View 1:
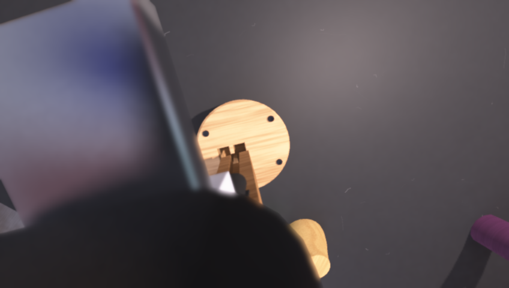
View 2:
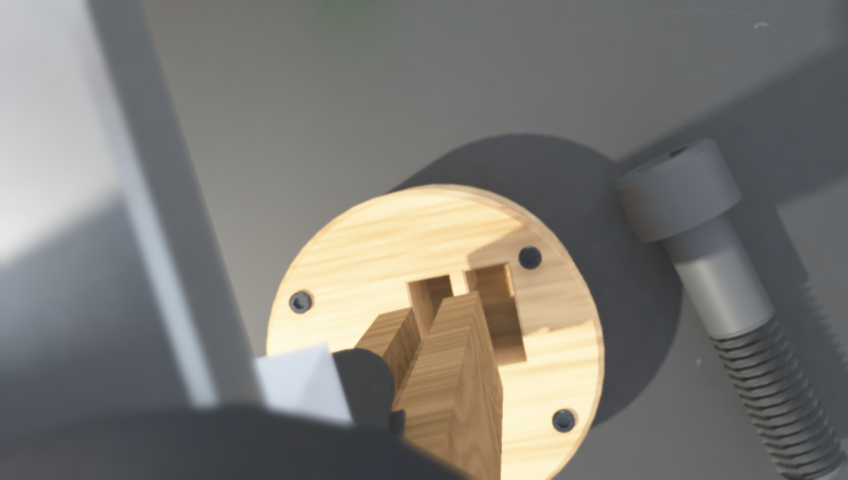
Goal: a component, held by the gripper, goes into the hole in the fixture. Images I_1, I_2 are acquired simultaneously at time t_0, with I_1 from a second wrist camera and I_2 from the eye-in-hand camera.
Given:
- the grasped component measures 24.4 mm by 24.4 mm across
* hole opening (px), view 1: x=233, y=158
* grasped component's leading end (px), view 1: x=238, y=166
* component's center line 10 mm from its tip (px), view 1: x=238, y=170
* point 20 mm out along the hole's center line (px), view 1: x=233, y=165
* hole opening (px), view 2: x=467, y=322
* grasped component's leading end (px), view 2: x=440, y=351
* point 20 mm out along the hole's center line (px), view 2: x=462, y=339
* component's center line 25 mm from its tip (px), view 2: x=429, y=385
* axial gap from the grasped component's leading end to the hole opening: 27.4 mm
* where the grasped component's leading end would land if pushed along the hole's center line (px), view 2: x=450, y=325
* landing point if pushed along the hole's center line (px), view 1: x=238, y=157
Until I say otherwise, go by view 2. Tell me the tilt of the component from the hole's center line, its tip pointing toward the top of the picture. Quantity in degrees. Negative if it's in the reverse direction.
+1
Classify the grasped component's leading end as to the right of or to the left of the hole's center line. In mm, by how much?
4.6 mm left
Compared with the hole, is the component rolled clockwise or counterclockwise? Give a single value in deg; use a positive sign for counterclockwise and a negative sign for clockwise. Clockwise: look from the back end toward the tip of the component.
+3
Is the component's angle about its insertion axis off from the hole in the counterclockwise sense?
Yes.
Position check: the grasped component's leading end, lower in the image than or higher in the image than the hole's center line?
lower
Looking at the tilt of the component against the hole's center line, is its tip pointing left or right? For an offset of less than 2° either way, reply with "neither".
neither
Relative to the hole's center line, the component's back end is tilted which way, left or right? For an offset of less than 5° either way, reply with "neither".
neither
